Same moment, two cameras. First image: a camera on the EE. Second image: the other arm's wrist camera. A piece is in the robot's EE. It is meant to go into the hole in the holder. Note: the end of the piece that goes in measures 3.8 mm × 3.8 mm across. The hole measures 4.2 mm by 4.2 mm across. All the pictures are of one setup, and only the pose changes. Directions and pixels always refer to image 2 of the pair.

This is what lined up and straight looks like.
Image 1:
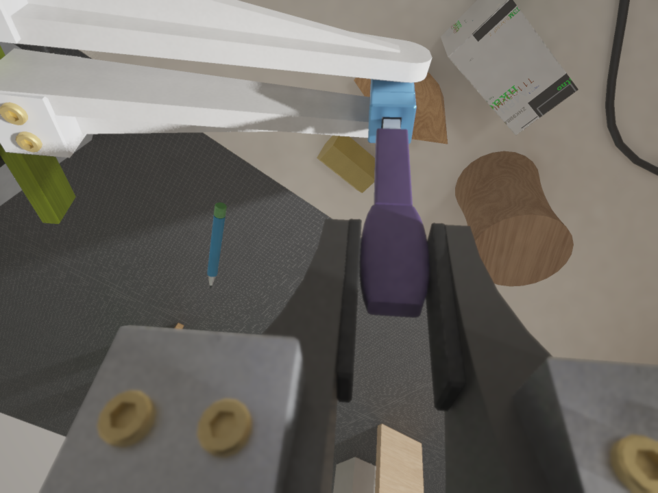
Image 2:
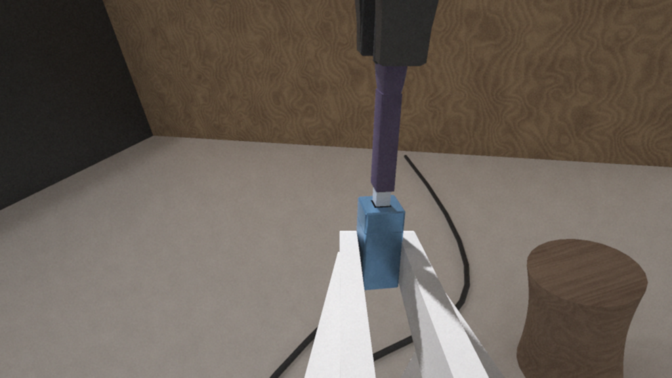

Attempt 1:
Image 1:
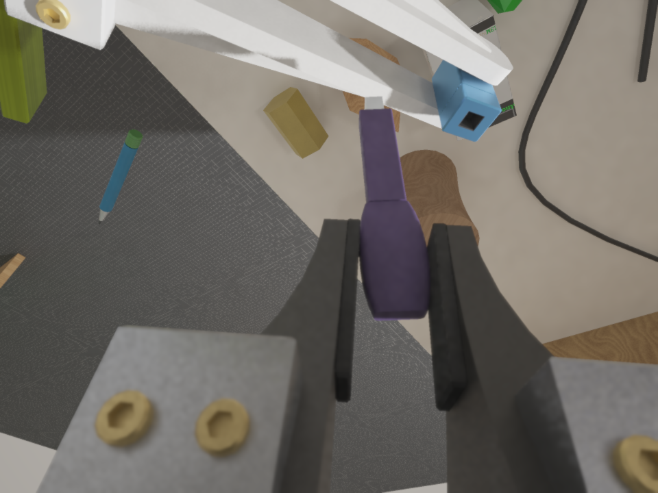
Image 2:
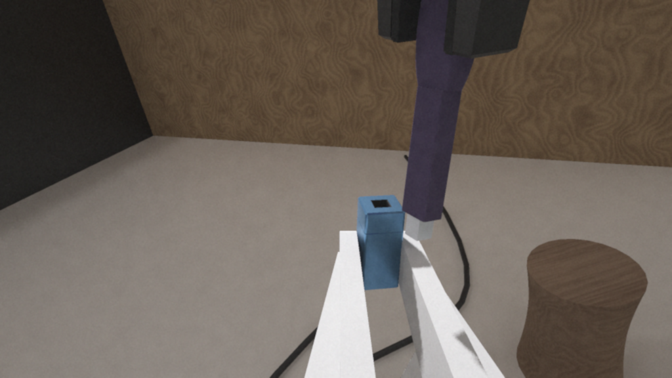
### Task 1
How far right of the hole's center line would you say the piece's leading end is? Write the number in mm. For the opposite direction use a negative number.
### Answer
+9.0
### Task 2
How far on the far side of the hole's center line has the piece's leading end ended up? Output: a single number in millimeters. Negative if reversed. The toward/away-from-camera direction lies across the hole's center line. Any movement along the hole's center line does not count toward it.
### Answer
-24.8
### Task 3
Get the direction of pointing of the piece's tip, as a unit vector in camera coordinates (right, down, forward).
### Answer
[-0.07, 0.94, 0.32]

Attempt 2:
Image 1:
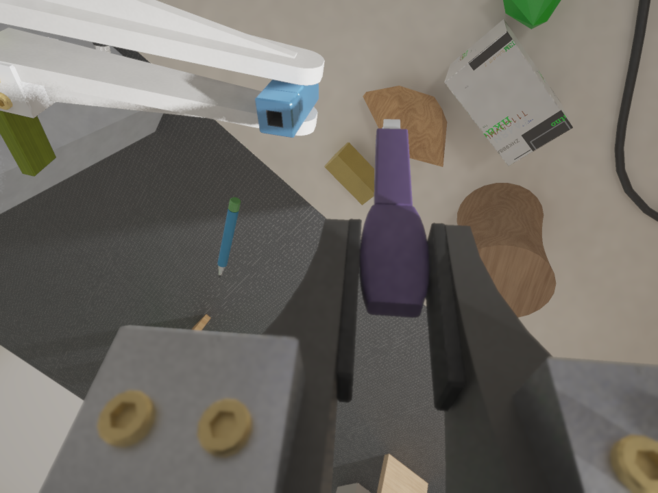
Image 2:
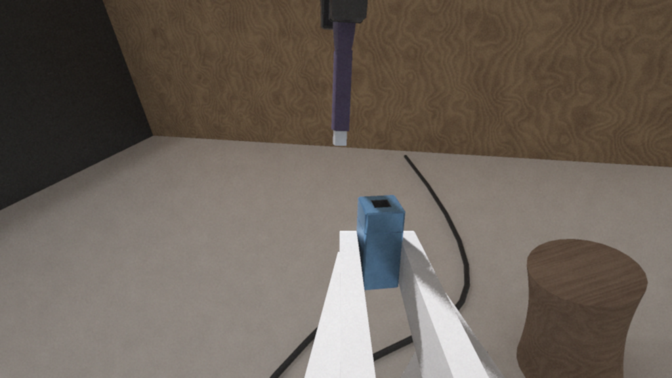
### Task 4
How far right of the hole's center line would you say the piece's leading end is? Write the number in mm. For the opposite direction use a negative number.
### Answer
-12.8
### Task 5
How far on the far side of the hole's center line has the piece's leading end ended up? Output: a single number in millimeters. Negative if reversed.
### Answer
+30.4
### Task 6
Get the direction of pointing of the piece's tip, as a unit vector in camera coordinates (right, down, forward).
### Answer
[-0.03, 0.97, 0.24]

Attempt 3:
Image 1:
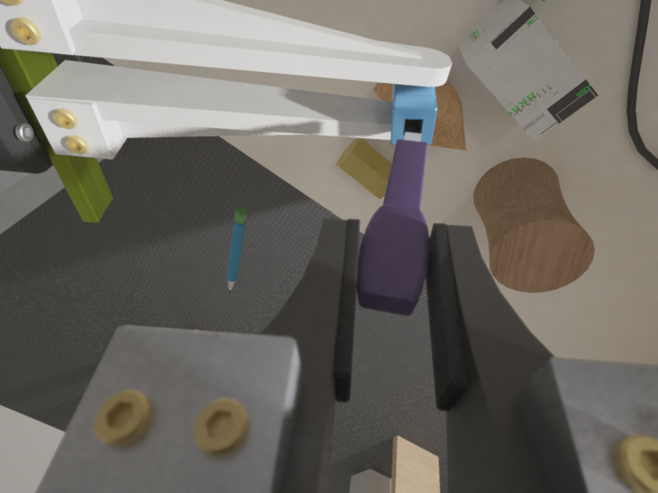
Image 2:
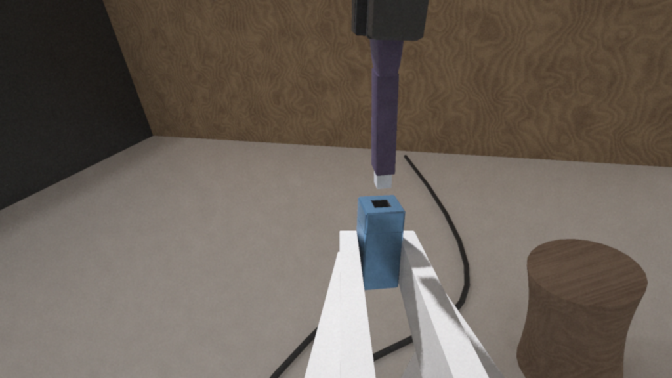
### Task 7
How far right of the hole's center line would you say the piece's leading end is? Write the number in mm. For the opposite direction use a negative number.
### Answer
+0.1
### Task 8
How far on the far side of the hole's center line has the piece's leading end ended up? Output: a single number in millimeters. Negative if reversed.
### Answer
-0.2
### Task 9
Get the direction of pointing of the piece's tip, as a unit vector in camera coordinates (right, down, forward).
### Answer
[0.04, 0.85, 0.52]

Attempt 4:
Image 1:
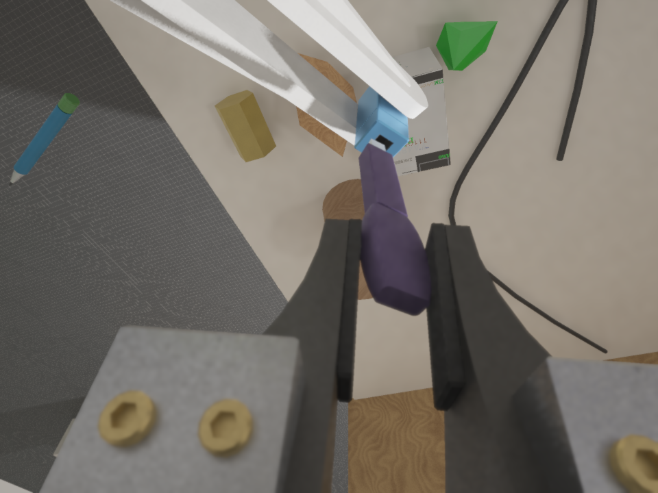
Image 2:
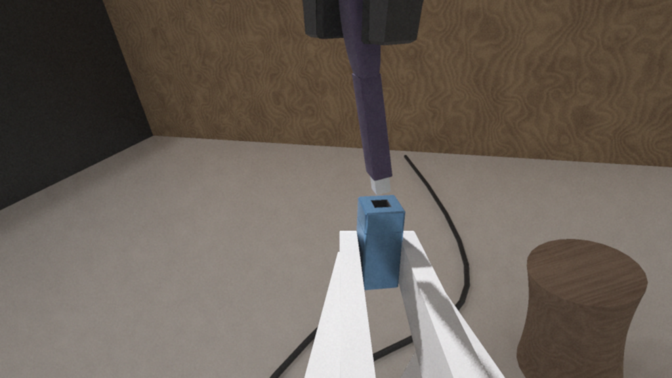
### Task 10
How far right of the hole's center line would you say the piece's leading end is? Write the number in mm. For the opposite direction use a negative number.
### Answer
-0.2
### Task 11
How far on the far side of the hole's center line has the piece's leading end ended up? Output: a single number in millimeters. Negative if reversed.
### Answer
-3.3
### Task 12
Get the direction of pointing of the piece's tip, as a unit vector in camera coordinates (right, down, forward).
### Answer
[0.17, 0.88, 0.45]
